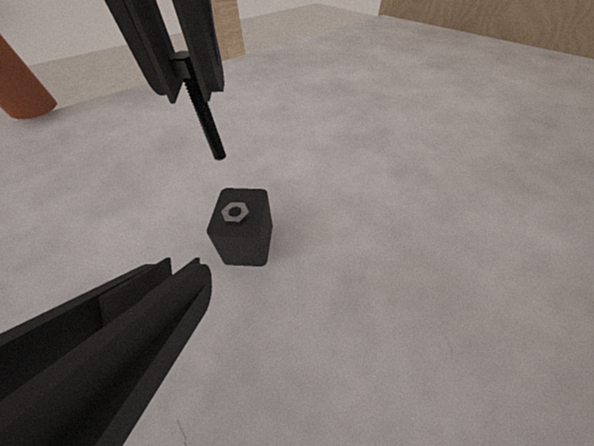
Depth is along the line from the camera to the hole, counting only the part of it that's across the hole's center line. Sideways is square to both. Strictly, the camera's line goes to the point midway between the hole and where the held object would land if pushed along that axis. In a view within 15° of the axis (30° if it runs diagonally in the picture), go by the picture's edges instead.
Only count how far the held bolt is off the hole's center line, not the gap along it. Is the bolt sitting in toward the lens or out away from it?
out
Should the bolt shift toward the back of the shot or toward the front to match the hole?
Toward the front
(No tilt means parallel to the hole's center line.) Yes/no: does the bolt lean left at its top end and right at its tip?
yes
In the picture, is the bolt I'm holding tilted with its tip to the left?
No
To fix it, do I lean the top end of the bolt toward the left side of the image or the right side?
Right side
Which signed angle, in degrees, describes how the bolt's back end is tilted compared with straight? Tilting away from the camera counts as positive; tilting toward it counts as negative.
+2°
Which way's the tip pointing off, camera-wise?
Toward the camera.
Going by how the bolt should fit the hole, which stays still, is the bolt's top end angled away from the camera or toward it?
The top end is angled 2 degrees away from the camera.
